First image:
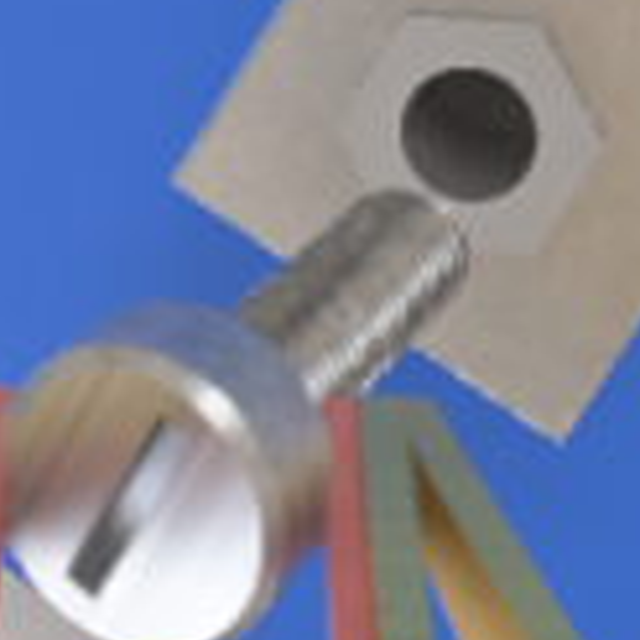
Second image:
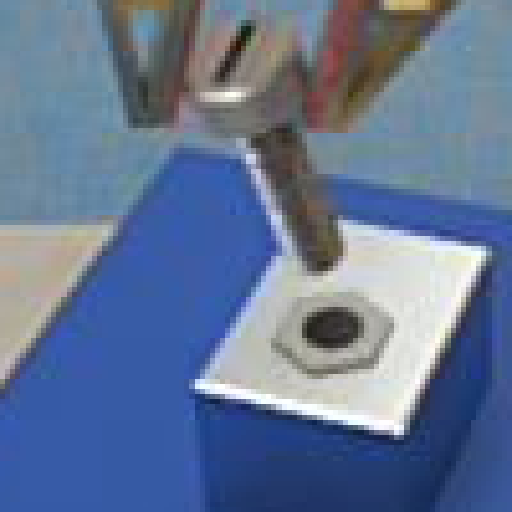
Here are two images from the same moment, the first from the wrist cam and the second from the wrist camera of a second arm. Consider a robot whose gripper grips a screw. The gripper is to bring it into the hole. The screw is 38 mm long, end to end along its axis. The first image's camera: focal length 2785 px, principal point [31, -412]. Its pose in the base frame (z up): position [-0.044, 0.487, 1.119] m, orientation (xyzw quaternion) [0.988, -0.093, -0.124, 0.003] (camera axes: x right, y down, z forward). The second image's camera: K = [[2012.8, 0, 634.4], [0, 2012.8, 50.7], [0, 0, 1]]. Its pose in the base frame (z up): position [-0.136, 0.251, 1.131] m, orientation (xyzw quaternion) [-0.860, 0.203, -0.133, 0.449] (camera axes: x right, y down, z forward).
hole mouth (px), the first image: [468, 134]
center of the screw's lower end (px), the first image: [408, 248]
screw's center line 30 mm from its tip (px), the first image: [194, 446]
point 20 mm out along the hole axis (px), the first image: [436, 211]
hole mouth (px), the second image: [332, 328]
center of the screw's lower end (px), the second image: [317, 255]
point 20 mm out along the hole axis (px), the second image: [327, 215]
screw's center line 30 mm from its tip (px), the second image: [252, 96]
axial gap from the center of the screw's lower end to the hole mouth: 16.2 mm
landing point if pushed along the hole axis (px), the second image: [322, 346]
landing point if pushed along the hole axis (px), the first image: [437, 182]
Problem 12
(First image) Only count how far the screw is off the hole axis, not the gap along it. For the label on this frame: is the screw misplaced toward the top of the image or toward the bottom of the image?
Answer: Bottom
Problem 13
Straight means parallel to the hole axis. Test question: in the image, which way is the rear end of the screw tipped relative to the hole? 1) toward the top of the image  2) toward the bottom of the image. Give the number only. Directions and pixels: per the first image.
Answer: 2
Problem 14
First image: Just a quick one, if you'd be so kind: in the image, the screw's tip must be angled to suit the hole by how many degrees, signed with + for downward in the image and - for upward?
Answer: +5°
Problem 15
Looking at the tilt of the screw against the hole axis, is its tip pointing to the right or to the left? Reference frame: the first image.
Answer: right
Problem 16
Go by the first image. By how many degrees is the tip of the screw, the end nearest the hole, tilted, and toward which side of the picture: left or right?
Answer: 14° to the right
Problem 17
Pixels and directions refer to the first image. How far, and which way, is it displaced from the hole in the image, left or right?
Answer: 2.0 mm left
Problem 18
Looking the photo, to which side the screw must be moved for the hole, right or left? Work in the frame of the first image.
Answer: Right
